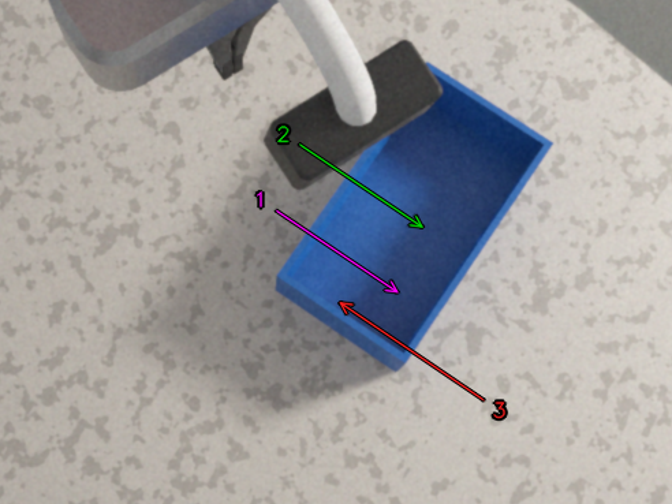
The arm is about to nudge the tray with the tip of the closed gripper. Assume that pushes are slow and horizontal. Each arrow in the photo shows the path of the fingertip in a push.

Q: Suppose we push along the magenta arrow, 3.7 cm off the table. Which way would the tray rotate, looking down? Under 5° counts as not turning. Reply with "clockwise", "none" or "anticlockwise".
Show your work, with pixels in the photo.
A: The push goes from (276, 210) to (397, 291).
In the photo, it goes mostly right.
The center of mass is at (410, 220). Projected to the push's height, it's at (414, 212).
The push's line passes below the center of mass.
Pushing right, below the center of mass, turns it counterclockwise.
Answer: anticlockwise
